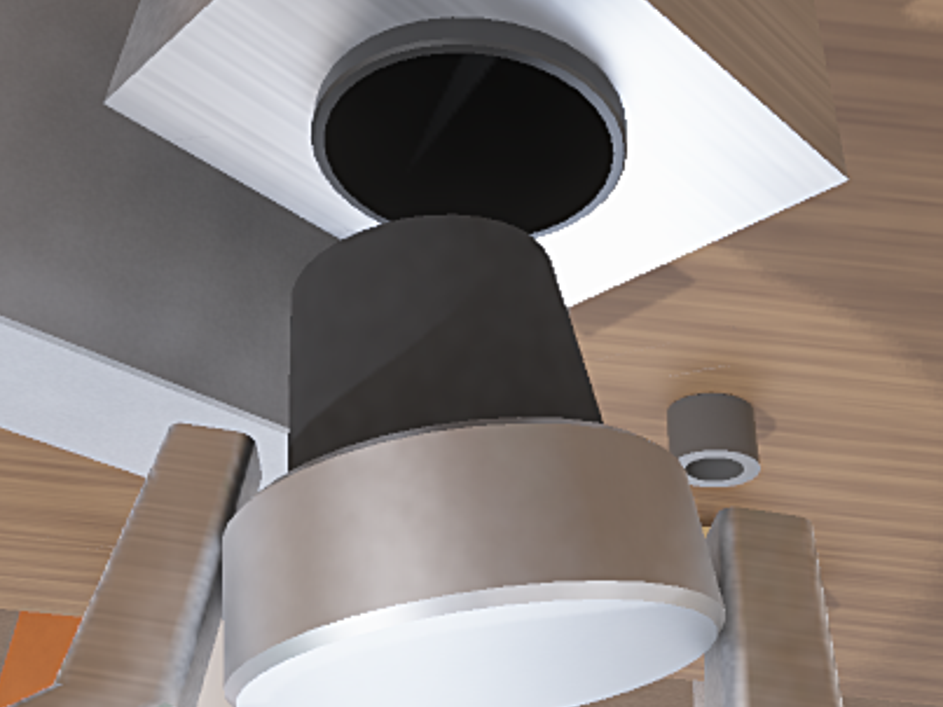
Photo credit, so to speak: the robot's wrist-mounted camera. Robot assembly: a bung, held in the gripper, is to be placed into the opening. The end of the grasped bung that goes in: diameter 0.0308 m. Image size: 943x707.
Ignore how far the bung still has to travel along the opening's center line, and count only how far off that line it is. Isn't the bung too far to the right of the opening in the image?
No
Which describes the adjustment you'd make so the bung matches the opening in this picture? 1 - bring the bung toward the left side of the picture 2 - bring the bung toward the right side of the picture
2
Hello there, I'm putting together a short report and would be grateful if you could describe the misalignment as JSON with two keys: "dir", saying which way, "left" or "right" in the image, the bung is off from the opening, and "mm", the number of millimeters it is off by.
{"dir": "left", "mm": 3.3}
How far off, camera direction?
7.5 mm too far from the camera.
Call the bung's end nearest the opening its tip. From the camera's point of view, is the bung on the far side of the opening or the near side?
The far side
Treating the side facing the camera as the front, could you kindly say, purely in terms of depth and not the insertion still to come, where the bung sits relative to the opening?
Behind it
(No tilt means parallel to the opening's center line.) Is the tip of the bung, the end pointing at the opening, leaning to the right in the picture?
No
